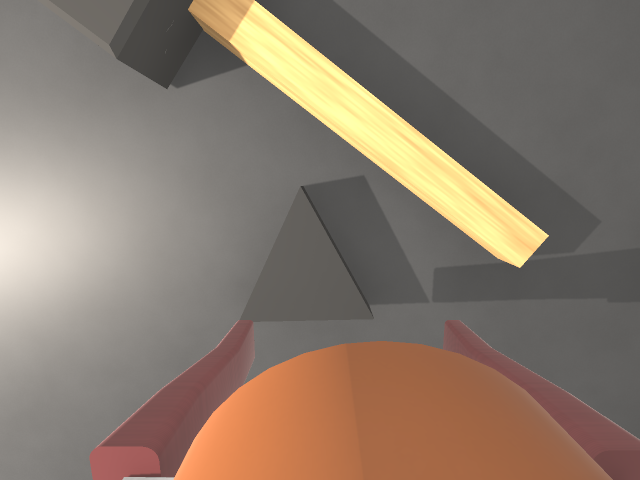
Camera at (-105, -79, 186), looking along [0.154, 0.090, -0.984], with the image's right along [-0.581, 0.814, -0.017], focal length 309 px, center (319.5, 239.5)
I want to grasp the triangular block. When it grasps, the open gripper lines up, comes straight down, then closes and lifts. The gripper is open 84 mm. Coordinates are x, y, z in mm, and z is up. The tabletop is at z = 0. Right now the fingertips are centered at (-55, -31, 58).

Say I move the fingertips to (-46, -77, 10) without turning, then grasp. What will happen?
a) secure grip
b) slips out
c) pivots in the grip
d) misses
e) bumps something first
e

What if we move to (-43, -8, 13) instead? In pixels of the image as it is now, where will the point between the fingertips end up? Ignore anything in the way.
(362, 337)

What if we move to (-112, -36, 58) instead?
(420, 231)

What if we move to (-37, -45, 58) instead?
(300, 353)

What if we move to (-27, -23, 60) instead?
(327, 398)
